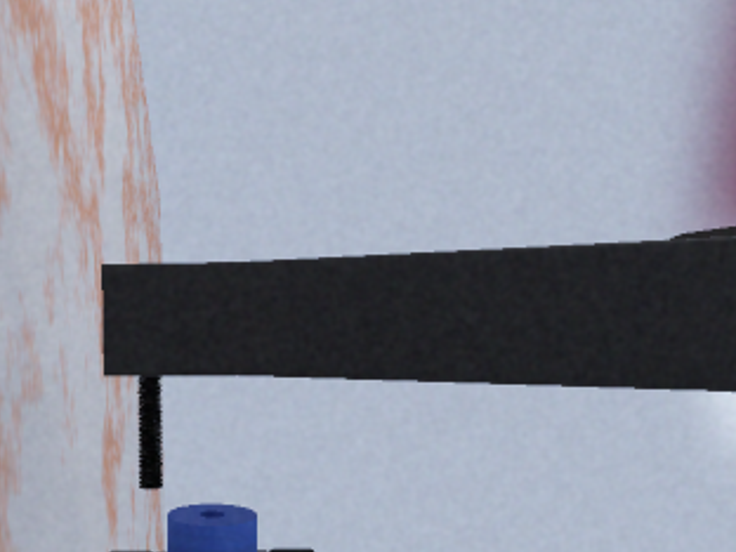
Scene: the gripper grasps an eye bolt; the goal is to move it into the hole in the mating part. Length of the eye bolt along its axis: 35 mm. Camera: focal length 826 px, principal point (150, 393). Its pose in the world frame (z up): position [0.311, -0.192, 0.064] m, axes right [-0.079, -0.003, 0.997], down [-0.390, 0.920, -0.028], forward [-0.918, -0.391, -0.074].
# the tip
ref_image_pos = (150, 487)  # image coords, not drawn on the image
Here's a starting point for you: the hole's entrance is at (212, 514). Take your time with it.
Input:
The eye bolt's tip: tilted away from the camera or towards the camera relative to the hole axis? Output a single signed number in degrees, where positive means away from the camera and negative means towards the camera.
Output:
0
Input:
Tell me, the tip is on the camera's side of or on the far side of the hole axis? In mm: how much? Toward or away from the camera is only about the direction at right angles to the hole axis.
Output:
1.7 mm to the camera's side
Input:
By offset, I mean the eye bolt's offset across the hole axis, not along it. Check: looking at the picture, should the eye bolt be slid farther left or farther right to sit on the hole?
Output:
Farther right
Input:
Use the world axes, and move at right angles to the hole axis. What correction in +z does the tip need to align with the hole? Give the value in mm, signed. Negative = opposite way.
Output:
9.8
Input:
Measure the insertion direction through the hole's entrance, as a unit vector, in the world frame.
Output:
[-0.48, 0.88, -0.02]
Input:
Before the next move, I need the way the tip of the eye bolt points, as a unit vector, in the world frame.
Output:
[-0.48, 0.88, -0.02]
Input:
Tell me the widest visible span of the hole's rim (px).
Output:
27
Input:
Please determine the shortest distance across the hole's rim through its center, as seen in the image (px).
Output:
7
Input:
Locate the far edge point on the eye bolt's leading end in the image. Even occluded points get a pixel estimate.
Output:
(151, 484)
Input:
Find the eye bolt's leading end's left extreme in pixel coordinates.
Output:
(138, 487)
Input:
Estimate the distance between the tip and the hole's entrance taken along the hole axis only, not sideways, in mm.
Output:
4.9
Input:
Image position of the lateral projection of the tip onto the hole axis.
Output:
(212, 484)
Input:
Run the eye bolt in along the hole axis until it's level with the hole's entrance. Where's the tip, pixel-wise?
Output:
(151, 517)
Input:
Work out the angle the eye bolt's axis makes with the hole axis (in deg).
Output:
0
